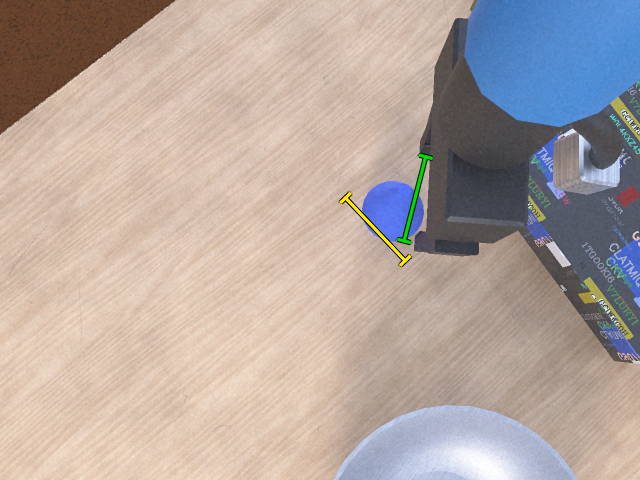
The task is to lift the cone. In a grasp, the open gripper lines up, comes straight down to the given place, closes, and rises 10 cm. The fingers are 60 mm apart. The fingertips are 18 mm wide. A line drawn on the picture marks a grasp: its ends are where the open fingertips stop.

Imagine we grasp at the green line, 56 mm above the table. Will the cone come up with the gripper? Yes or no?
Yes

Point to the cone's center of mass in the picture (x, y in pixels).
[396, 205]
